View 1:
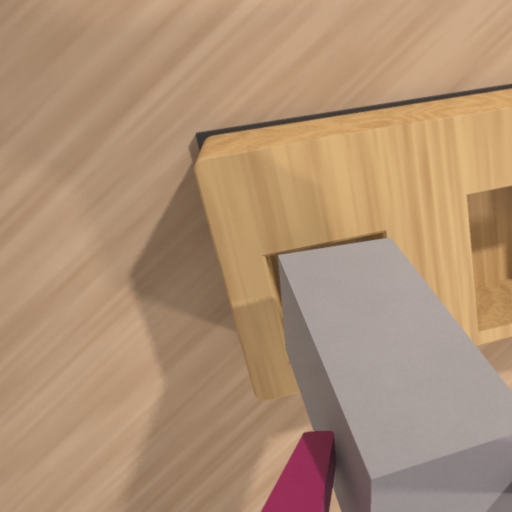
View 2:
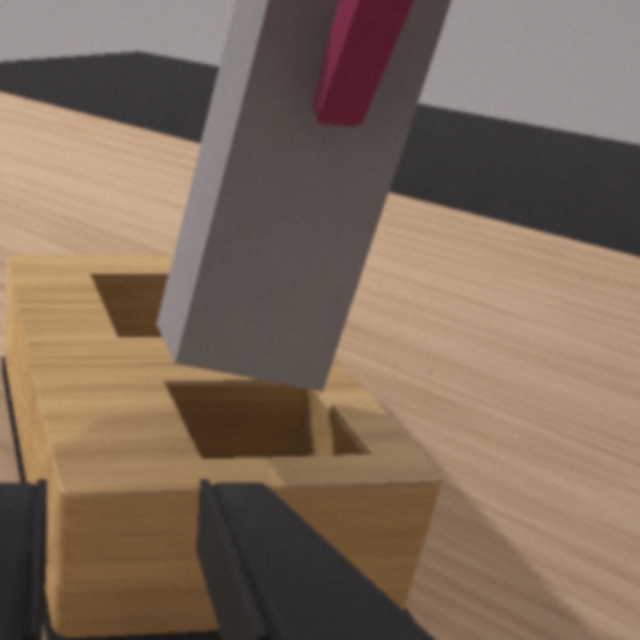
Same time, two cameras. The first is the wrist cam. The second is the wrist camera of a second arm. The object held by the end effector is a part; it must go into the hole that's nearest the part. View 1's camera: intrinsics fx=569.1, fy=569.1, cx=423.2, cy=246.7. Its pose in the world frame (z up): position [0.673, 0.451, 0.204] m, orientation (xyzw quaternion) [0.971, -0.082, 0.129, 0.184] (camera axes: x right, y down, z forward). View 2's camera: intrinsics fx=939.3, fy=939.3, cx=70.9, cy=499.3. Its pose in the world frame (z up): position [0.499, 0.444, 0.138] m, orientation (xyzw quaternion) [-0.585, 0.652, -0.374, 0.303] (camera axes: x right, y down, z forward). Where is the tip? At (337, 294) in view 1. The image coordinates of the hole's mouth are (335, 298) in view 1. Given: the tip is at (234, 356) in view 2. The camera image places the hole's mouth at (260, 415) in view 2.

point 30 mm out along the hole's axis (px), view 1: (351, 344)
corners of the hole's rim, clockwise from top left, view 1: (265, 257), (383, 233), (398, 333), (289, 360)
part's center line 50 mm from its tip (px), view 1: (402, 416)
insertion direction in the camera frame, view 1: [-0.28, -0.34, 0.90]
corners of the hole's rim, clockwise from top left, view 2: (167, 382), (309, 380), (366, 452), (204, 456)
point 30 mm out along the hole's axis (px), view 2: (282, 289)
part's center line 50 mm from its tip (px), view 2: (303, 114)
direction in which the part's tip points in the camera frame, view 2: [-0.20, 0.89, 0.41]
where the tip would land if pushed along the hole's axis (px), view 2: (225, 416)
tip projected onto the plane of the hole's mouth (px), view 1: (330, 274)
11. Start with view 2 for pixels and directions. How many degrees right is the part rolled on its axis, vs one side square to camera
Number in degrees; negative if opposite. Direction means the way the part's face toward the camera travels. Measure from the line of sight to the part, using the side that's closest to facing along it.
15.0
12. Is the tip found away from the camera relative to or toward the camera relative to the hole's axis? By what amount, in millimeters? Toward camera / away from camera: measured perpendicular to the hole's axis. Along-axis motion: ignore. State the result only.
toward, 3.1 mm
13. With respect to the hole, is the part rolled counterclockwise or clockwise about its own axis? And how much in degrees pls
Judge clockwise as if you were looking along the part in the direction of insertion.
clockwise, 6.6°
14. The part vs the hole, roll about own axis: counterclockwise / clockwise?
clockwise
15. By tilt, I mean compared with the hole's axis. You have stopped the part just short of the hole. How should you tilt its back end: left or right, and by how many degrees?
Left, 7.1°
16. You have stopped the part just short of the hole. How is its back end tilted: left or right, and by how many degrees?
Right, 7.1°
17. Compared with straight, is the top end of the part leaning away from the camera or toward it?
Away
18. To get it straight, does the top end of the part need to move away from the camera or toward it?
Toward
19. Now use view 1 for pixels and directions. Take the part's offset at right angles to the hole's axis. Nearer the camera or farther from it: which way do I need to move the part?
Farther from it.
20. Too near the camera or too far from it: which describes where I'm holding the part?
Too near the camera.
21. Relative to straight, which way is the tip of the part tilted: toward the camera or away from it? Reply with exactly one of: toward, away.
toward
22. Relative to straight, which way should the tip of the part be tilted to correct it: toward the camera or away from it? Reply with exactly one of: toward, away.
away
